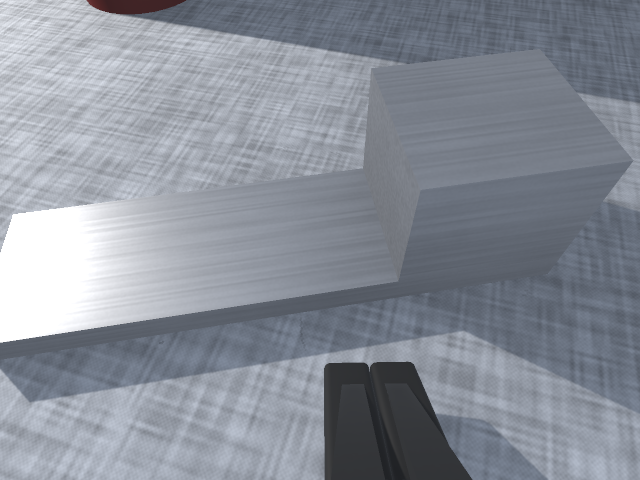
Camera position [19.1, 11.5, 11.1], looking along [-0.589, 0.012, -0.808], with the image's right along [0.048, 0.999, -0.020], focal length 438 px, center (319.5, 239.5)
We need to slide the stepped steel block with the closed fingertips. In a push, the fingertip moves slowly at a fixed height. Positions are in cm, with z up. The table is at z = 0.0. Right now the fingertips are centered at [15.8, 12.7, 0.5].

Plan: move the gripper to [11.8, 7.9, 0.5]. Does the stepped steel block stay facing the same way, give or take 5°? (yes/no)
no

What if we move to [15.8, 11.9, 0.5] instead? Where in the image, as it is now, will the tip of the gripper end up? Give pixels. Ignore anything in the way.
[336, 386]

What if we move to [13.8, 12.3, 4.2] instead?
[350, 224]

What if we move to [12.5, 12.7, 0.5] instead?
[357, 267]

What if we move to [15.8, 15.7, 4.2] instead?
[556, 306]
